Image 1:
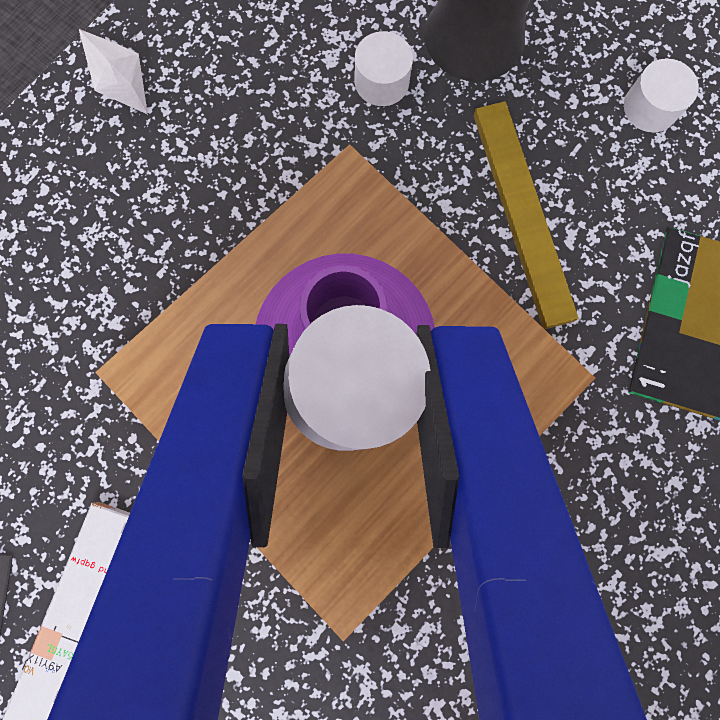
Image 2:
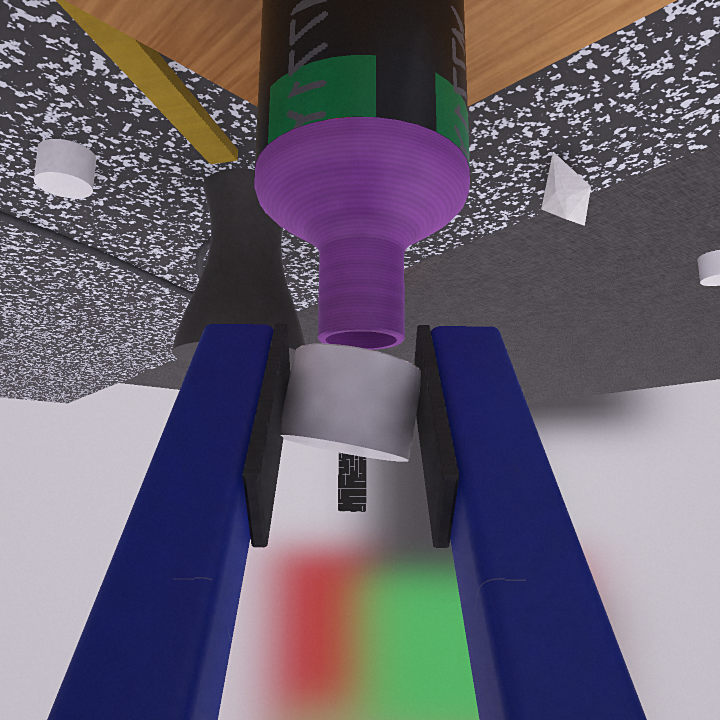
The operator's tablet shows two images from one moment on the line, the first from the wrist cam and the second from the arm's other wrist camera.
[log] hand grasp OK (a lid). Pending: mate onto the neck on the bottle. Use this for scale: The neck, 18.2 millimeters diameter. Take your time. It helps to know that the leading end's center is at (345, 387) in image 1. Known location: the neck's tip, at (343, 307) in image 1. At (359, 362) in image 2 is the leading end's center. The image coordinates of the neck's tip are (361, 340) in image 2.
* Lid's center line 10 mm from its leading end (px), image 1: (355, 380)
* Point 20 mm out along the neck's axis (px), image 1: (341, 276)
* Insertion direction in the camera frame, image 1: [-0.01, 0.17, 0.98]
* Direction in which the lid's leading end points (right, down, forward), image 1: [-0.19, 0.16, 0.97]
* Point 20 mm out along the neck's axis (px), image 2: (360, 436)
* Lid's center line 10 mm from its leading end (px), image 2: (348, 417)
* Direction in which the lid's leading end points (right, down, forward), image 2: [0.18, -0.96, 0.22]
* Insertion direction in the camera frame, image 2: [0.01, -0.98, 0.21]
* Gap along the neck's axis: 8 mm
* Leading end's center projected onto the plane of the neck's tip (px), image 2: (359, 317)
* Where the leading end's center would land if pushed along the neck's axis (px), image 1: (345, 392)
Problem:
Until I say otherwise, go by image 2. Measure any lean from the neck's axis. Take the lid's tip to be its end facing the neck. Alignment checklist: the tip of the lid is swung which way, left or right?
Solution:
right
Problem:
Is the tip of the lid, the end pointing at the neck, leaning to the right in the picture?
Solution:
Yes
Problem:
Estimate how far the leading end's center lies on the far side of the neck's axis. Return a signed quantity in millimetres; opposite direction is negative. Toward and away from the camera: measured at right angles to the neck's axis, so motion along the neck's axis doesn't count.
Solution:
-17
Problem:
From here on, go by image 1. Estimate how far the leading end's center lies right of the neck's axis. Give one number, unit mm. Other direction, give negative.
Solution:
0
